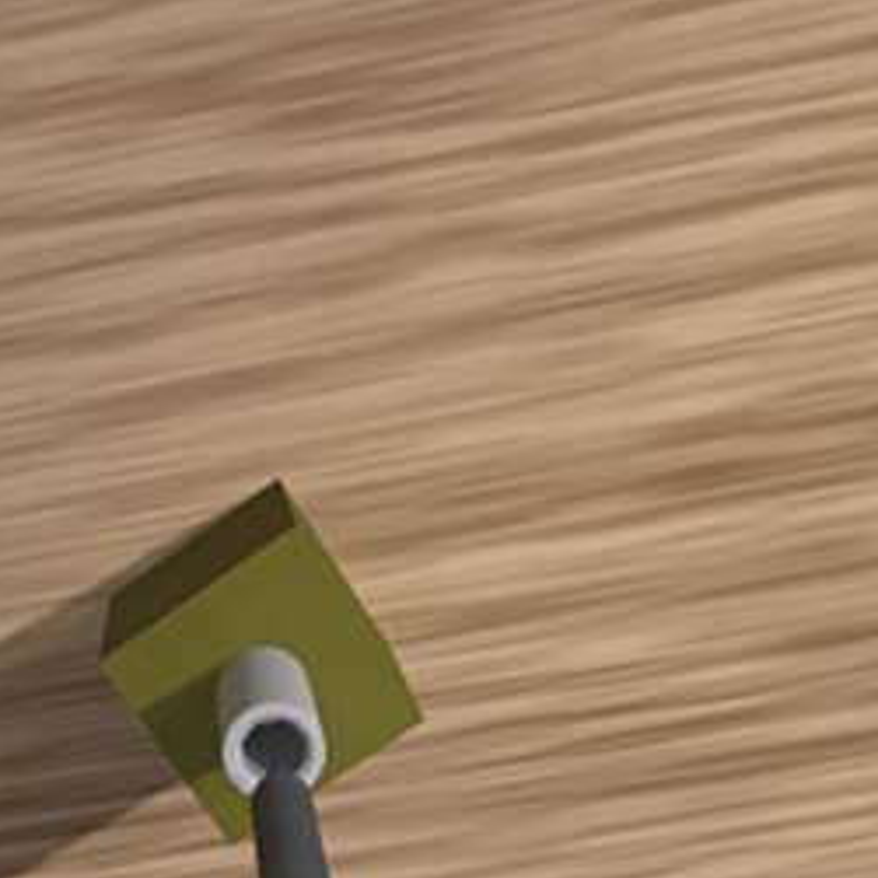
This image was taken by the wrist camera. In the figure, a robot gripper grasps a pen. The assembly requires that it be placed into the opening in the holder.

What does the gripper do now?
It's lined up and straight, so guide it straight in.
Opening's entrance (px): [273, 753]
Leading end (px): [275, 766]
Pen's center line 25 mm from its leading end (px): [282, 812]
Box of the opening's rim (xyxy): [240, 721, 306, 784]
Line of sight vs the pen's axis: 17°
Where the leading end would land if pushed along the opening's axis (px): [272, 752]
